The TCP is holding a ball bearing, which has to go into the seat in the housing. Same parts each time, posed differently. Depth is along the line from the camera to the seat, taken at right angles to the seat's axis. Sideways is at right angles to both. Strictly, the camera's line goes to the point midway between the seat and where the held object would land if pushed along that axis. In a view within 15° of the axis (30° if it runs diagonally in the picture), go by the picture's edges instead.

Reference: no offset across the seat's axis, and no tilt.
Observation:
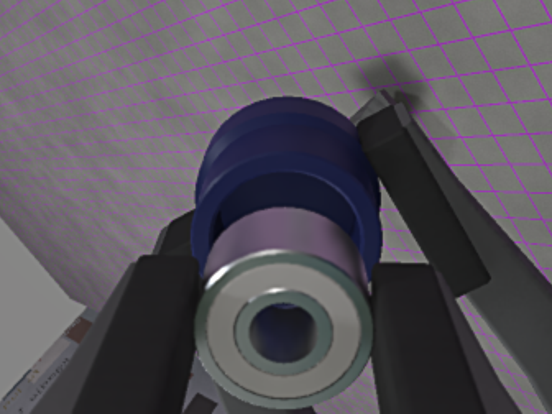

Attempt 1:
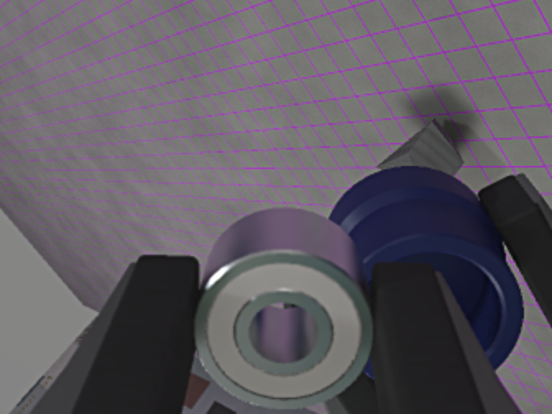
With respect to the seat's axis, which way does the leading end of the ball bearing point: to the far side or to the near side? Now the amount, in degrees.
0°
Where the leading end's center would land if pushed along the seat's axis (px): (286, 236)

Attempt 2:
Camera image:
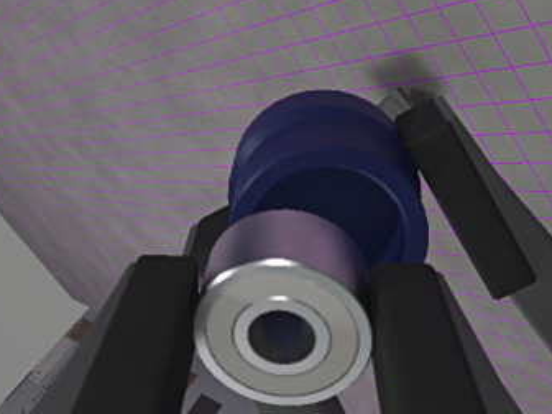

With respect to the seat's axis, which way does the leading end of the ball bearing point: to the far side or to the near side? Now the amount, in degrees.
Near side, 6°
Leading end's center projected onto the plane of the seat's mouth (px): (288, 252)

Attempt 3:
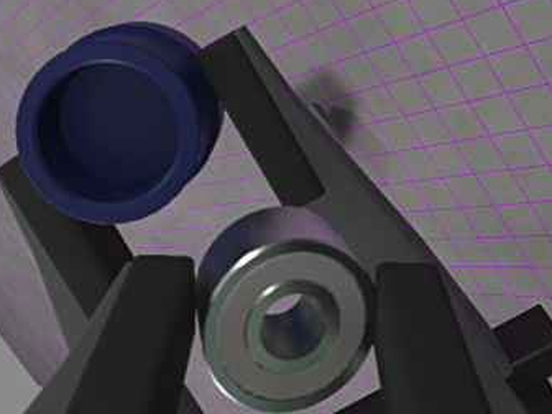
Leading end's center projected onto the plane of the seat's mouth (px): (278, 242)

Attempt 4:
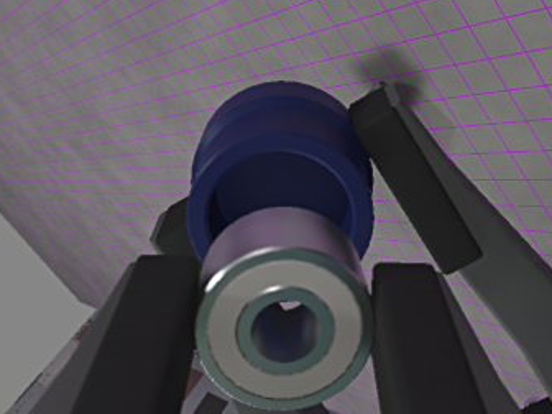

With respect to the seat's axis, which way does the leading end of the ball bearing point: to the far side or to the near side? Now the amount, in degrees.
Far side, 2°
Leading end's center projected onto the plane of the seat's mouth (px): (283, 233)

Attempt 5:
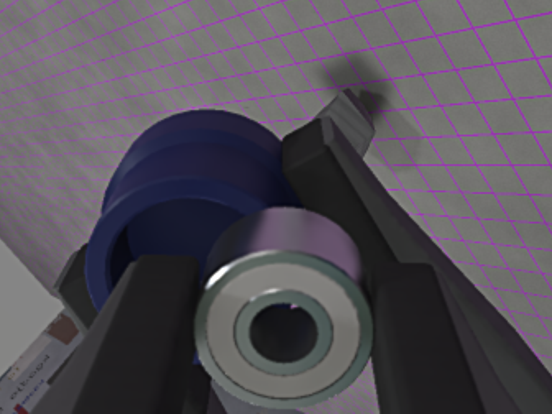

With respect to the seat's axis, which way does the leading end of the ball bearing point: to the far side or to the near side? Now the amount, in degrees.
Far side, 1°
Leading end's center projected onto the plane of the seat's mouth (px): (285, 279)

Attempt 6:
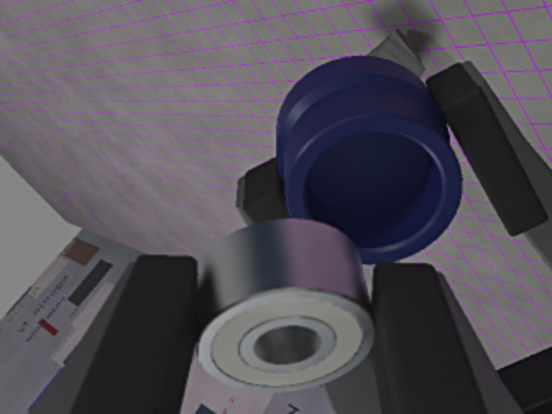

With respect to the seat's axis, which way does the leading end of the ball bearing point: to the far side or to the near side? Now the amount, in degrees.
Near side, 13°
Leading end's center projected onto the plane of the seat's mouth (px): (278, 194)
